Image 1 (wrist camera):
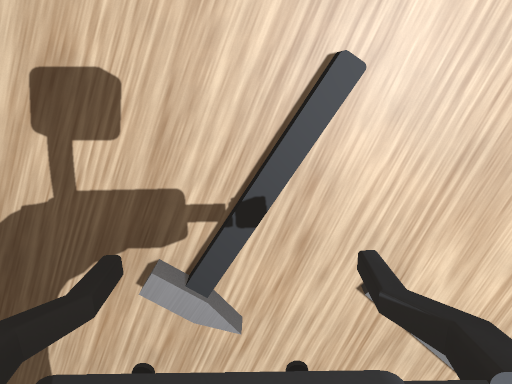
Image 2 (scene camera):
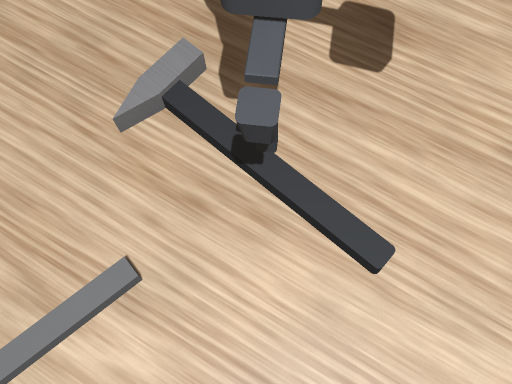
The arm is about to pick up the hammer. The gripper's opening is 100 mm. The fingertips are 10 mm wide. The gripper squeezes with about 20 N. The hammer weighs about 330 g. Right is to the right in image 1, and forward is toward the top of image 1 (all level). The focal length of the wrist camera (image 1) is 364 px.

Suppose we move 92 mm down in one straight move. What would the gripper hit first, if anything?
Nothing
